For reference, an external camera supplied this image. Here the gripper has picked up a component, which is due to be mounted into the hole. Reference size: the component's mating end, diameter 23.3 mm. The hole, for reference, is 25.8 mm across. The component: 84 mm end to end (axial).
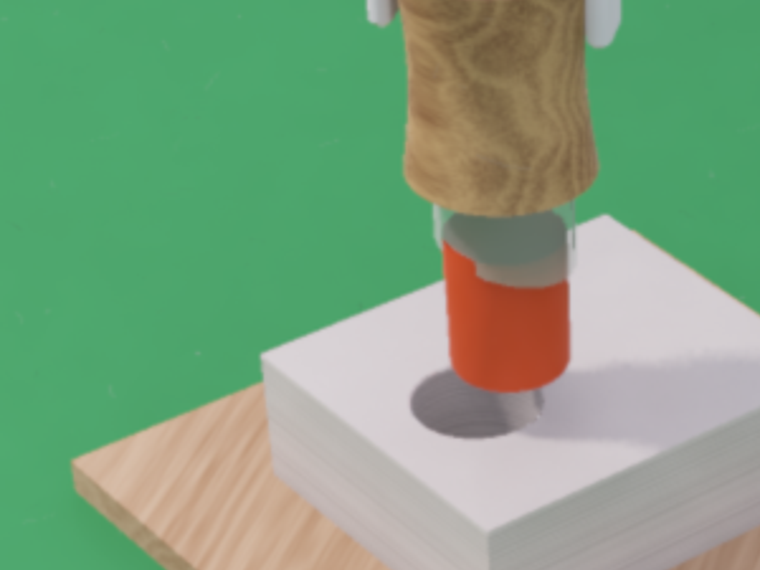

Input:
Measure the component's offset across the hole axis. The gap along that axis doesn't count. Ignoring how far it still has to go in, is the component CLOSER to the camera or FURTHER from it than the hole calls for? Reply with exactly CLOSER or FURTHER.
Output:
CLOSER
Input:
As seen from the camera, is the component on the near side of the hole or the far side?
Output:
near
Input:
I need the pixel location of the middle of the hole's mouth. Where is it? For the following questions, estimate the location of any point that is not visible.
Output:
[477, 399]
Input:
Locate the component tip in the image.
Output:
[510, 360]
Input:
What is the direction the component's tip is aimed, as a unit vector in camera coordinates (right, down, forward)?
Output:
[-0.04, 0.77, 0.64]
